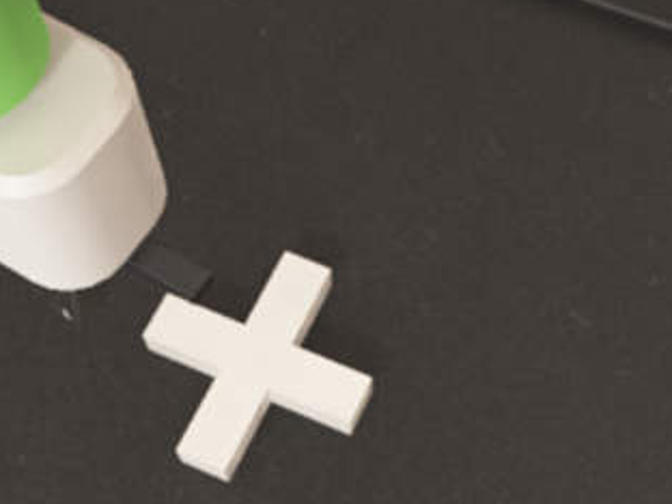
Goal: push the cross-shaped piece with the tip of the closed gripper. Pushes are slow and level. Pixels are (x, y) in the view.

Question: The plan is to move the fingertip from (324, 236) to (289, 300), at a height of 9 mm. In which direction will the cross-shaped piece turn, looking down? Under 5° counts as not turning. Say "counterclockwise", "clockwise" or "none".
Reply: none
